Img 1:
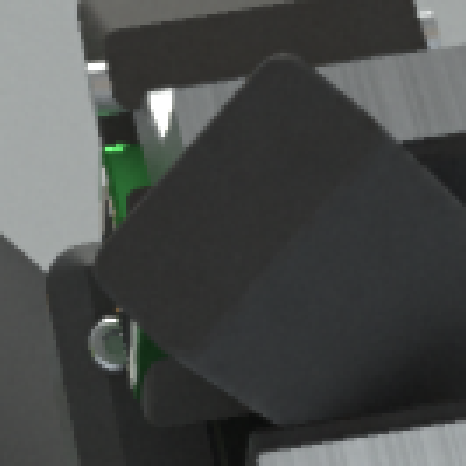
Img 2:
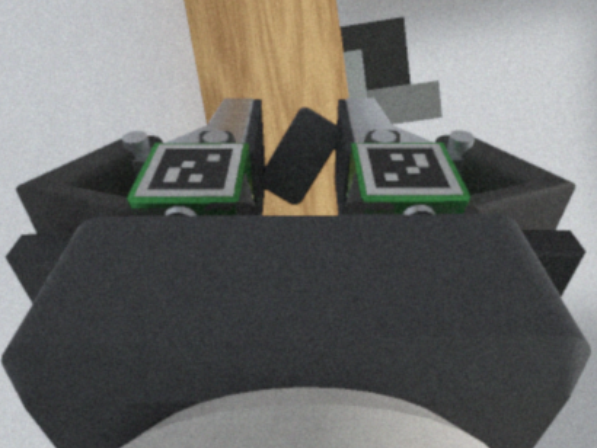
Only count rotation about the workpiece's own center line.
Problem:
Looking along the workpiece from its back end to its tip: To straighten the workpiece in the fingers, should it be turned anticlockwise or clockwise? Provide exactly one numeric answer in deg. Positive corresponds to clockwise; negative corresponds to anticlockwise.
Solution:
-31.5
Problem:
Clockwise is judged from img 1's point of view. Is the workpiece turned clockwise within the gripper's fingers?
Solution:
No
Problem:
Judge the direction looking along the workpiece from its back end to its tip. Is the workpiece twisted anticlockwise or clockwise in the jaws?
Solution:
Clockwise
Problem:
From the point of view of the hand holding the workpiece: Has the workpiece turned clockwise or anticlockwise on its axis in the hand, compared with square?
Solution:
Clockwise
